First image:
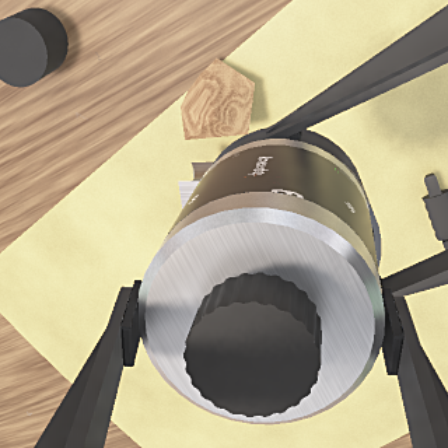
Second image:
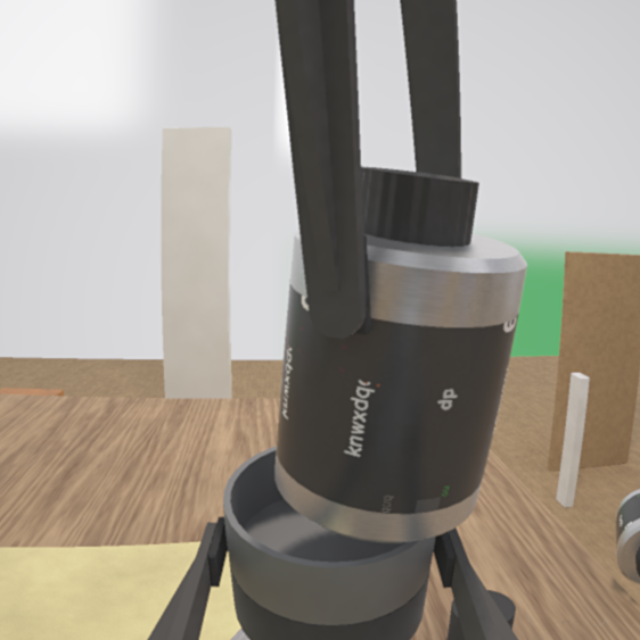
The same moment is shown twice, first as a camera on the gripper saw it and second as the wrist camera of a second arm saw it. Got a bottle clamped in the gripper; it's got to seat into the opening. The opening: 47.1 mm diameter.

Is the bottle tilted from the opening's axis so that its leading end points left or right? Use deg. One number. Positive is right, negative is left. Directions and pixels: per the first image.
4.9
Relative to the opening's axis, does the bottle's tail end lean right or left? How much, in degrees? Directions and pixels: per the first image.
Left, 4.9°
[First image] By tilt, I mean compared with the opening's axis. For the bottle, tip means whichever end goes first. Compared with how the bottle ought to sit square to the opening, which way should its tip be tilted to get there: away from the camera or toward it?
Toward it
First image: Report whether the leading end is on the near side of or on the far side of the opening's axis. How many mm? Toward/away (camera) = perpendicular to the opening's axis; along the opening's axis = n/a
Near side, 10.1 mm
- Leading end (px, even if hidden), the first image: (279, 224)
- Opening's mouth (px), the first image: (286, 253)
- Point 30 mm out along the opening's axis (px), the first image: (290, 308)
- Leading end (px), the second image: (375, 486)
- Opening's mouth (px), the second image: (331, 493)
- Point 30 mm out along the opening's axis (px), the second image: (334, 378)
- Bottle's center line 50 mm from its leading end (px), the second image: (408, 269)
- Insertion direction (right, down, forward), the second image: [-0.02, 0.94, 0.34]
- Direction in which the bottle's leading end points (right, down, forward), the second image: [-0.10, 0.95, 0.28]
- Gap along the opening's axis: 4.1 mm
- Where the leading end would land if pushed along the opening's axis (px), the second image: (374, 500)
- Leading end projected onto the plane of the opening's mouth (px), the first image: (279, 218)
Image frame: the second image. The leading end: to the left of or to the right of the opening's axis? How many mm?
Right, 10.0 mm
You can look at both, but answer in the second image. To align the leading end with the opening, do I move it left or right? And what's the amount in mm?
Left, 10.0 mm
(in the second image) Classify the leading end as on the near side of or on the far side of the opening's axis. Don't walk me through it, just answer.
Near side
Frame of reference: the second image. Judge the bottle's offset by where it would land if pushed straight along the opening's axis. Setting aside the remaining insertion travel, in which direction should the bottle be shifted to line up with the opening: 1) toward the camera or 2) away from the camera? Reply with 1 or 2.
2
